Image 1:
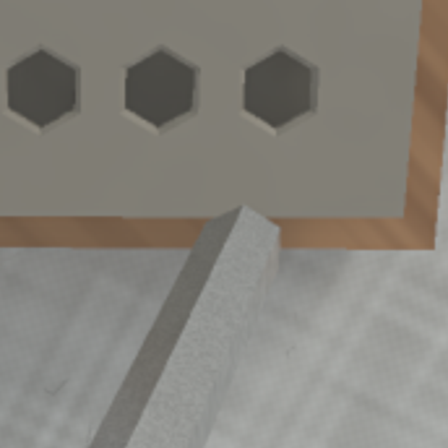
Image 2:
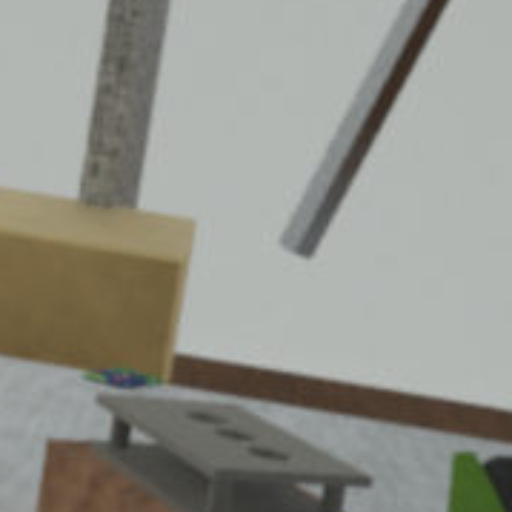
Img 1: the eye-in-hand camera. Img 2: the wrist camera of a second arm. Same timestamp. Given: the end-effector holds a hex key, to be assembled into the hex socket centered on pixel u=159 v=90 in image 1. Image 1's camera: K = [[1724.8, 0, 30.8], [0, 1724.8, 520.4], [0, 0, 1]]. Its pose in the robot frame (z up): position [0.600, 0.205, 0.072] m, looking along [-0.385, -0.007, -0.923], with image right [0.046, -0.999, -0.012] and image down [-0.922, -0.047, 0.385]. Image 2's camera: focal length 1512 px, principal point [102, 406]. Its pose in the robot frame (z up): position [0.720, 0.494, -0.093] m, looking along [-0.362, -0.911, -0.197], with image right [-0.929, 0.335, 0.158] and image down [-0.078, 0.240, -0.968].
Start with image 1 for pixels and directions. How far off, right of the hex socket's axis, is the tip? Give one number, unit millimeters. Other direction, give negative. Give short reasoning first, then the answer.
Tip at [243, 242], hex socket at [159, 90]
Gap along the axis ≈ 43.0 mm
Pushed straight in, it lands at [211, 168]
Its miss has a component of 54.2 px right
Scale that way ≈ 7.42 px/mm
Offset = 54.2 / 7.42 = 7.3 mm
Answer: +7.3
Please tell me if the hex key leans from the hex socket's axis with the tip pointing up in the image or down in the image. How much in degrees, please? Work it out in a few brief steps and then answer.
Tip at [243, 242]
30 mm back along its center line: [187, 363]
If it were straight, that would be at [274, 315]
The difference has a component of 53.1 px down in the image
At about 9.83 px/mm, that's 53.1 / 9.83 = 5.4 mm
Its rear end leans asin(5.4 / 30) = 10° that way, so its tip points up in the image
Answer: Up, 10 degrees
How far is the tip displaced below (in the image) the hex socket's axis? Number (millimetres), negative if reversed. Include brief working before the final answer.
Tip at [243, 242], hex socket at [159, 90]
Gap along the axis ≈ 43.0 mm
Pushed straight in, it lands at [211, 168]
Its miss has a component of 77.5 px down in the image
Scale that way ≈ 7.49 px/mm
Offset = 77.5 / 7.49 = 10.3 mm
Answer: +10.3
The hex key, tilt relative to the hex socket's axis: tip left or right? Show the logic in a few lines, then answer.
Tip at [243, 242]
30 mm back along its center line: [187, 363]
If it were straight, that would be at [274, 315]
The difference has a component of 83.8 px left
At about 10.21 px/mm, that's 83.8 / 10.21 = 8.2 mm
Its rear end leans asin(8.2 / 30) = 16° that way, so its tip points right
Answer: Right
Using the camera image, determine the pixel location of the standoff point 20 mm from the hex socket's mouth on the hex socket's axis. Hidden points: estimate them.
[168, 115]
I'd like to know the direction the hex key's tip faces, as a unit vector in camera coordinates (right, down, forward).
[0.28, -0.53, 0.80]
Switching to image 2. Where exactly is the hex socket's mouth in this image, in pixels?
[237, 434]
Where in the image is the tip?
[294, 249]
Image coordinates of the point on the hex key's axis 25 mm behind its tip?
[346, 152]
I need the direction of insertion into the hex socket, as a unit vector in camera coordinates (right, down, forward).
[-0.16, 0.97, 0.20]
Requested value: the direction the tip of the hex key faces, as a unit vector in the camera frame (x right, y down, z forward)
[-0.42, 0.84, 0.36]
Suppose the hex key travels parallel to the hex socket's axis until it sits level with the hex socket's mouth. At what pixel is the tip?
[261, 429]
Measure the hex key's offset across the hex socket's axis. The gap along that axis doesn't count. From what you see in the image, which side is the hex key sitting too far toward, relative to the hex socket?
The right
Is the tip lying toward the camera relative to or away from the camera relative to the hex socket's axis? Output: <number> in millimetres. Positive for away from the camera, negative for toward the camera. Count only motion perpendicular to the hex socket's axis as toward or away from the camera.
+11.5
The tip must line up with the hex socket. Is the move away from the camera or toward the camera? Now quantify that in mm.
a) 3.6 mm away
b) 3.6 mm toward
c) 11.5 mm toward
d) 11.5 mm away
c
